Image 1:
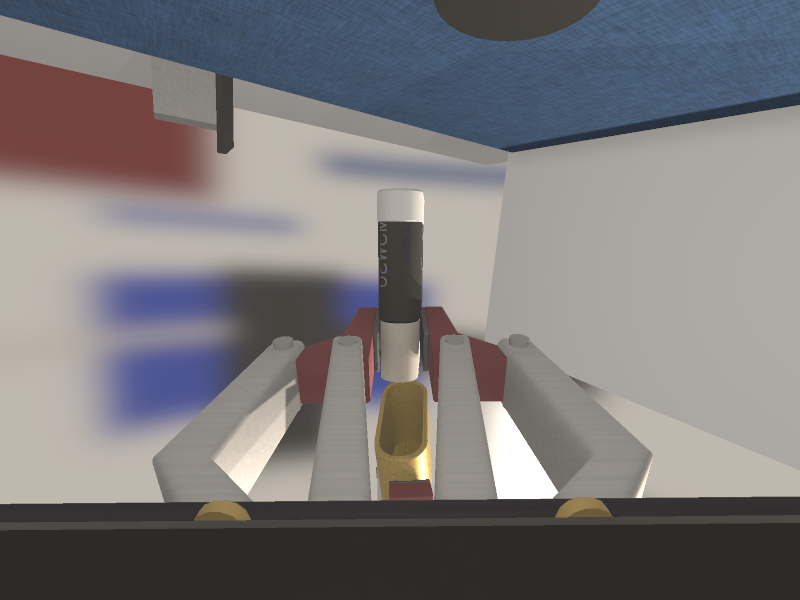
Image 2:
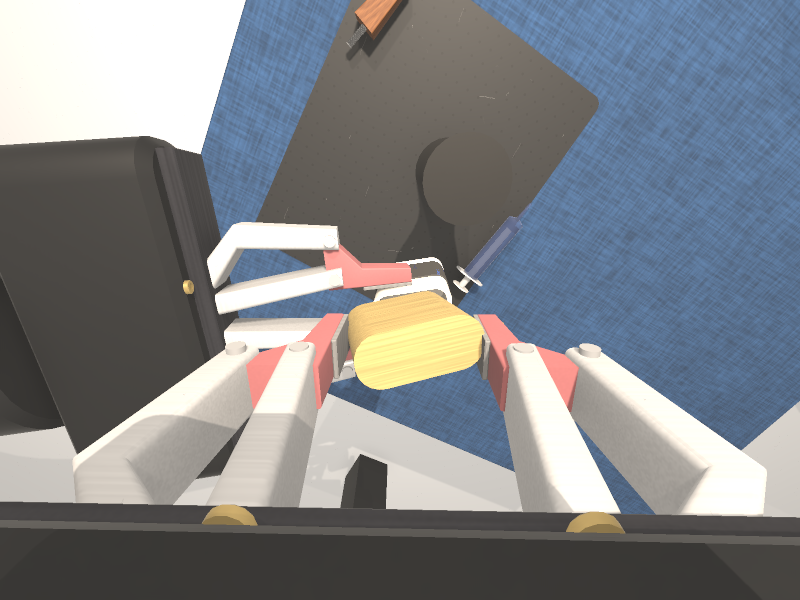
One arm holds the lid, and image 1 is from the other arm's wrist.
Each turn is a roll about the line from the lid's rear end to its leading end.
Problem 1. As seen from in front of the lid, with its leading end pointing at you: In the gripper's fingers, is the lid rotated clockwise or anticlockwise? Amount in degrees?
Clockwise, 9°

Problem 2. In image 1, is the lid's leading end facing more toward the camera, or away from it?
Toward

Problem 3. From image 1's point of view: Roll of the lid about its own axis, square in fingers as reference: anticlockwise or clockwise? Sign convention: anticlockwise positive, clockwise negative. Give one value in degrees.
-9

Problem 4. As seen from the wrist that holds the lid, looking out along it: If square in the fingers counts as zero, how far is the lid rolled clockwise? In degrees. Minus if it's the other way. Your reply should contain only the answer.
-9

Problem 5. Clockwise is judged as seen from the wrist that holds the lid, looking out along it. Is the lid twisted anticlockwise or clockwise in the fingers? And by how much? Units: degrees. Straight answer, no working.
Anticlockwise, 9°
